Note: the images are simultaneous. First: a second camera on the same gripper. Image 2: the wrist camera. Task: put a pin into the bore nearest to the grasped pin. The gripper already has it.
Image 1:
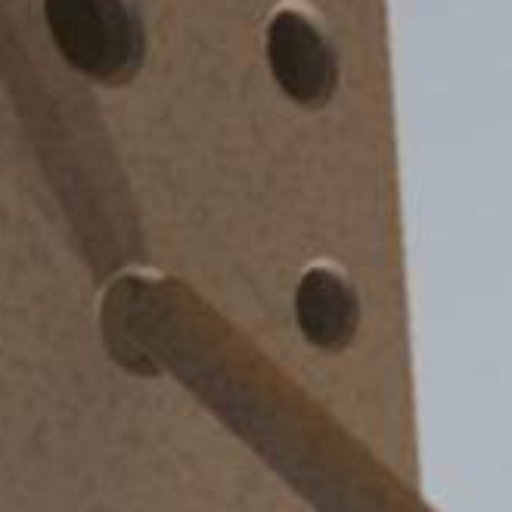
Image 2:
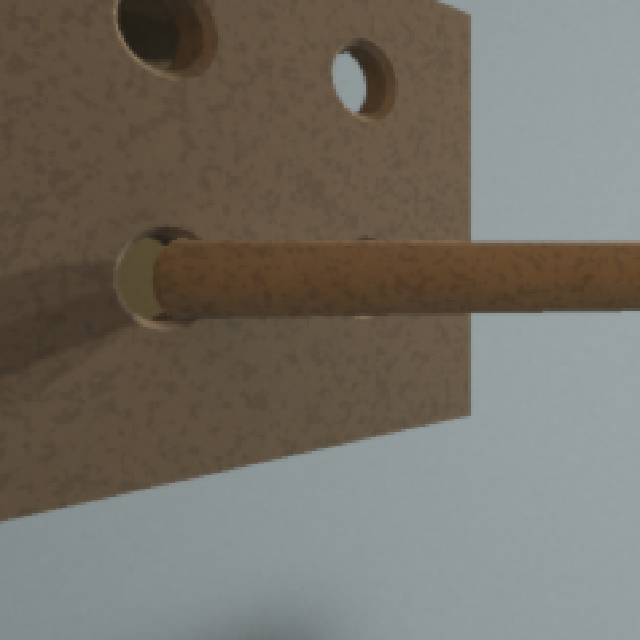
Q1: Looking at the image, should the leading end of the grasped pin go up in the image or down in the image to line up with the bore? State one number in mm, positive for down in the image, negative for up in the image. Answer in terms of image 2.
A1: -0.1
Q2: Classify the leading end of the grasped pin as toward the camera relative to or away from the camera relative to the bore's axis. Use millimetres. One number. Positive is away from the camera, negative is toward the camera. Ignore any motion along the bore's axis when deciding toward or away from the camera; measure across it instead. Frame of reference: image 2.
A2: -1.6
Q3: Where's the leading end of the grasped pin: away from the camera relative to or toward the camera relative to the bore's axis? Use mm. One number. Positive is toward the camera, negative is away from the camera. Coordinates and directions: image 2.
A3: +1.6
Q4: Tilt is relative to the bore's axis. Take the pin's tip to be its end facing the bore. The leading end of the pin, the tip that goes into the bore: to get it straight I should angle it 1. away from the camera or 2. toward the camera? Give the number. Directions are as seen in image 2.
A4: 1
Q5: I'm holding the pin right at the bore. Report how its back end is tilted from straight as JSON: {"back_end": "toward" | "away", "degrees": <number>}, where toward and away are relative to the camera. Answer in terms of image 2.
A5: {"back_end": "away", "degrees": 33}
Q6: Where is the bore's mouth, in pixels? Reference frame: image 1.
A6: (144, 321)
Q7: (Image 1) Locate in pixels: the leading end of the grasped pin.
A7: (153, 305)
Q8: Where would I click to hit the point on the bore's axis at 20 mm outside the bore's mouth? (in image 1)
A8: (306, 336)
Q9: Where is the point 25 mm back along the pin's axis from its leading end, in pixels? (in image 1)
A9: (343, 481)
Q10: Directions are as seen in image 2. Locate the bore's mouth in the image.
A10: (169, 278)
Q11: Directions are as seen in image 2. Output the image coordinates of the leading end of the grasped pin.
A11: (165, 279)
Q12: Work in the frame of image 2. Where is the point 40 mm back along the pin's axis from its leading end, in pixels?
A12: (604, 276)
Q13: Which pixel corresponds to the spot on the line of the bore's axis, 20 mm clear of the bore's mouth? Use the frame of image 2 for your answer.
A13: (335, 278)
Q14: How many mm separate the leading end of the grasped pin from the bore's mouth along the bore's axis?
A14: 1.7 mm
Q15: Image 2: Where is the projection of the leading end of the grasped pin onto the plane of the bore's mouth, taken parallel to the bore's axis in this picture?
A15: (152, 279)
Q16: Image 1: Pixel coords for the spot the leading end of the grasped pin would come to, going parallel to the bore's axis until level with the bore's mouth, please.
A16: (140, 304)
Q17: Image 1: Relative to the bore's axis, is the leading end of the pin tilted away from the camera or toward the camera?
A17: Toward
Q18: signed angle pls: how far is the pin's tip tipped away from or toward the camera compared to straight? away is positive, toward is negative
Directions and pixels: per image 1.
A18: -5°
